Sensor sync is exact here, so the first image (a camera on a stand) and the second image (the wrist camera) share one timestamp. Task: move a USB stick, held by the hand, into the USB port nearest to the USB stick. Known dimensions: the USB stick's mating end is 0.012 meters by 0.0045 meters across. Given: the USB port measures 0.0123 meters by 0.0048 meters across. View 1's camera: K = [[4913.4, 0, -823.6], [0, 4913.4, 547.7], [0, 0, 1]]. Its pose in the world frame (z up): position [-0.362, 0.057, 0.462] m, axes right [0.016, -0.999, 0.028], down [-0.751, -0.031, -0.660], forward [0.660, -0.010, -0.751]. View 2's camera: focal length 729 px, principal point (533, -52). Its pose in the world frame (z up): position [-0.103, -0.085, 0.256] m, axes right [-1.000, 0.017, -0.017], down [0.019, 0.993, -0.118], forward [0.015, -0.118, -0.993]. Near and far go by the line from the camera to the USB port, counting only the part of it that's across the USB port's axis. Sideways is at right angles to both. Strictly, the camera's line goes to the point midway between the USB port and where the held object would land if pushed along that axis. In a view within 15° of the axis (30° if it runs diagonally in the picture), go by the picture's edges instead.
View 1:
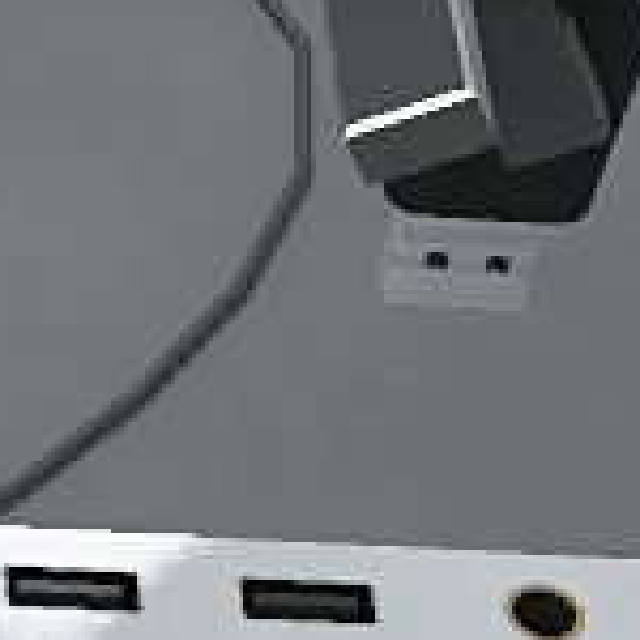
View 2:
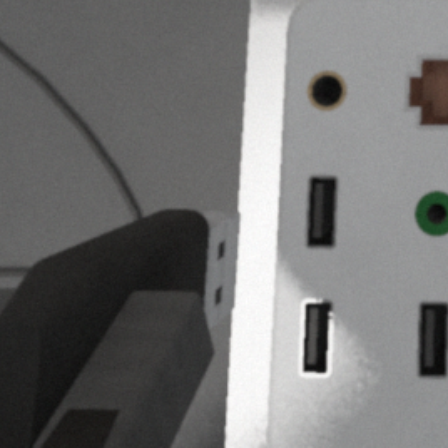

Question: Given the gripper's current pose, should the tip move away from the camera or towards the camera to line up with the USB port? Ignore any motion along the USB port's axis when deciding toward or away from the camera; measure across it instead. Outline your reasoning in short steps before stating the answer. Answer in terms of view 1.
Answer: View 1: tip at (447, 289), USB port at (308, 601)
View 2: tip at (222, 259), USB port at (321, 211)
Let g be the gap along the axis, d the offset away from view 1's camera, and s the offset to the right in view 1
s ≈ 3.5 mm
In view 1 it looks 29.4 mm out along the axis: 0.68 g + 0.73 d = 29.4
In view 2 it looks -3.1 mm across the axis (down is positive): -0.84 d - 0.54 s = -3.1
Solving: g = 41.7 mm, d = 1.4 mm
Answer: towards

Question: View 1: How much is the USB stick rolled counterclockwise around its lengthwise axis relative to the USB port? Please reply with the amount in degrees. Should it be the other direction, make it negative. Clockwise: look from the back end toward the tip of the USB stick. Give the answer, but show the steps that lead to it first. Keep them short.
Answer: Across its tip, its midline runs from (379, 284) to (516, 294)
Matched to the USB port, that would run from (379, 284) to (516, 294)
So it's rolled about 0°
Answer: 0

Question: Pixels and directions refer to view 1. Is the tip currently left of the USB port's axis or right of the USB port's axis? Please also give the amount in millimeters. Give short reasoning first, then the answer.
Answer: Tip at (447, 289), USB port at (308, 601)
Gap along the axis ≈ 41.7 mm
Pushed straight in, it lands at (348, 601)
Its miss has a component of 38.6 px right
Scale that way ≈ 10.98 px/mm
Offset = 38.6 / 10.98 = 3.5 mm
Answer: right, 3.5 mm
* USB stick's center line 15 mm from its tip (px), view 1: (491, 166)
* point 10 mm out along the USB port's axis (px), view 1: (330, 530)
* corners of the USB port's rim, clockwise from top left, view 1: (239, 578), (371, 585), (377, 624), (244, 617)
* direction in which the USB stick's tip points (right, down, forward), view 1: [-0.05, 0.66, 0.75]
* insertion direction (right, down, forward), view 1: [-0.03, 0.66, 0.75]
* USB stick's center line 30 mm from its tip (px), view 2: (72, 355)
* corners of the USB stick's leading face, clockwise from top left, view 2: (208, 210), (242, 211), (236, 309), (201, 308)
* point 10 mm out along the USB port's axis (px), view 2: (303, 226)
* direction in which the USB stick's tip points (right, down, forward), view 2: [0.02, 0.14, 0.99]
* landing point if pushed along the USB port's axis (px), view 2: (321, 190)

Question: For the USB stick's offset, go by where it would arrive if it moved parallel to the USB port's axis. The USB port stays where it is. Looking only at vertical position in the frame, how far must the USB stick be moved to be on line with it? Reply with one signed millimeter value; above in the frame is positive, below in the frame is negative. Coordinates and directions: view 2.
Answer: -3.8 mm

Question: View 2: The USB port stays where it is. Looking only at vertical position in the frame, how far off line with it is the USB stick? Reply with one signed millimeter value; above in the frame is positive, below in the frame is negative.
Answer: +3.8 mm
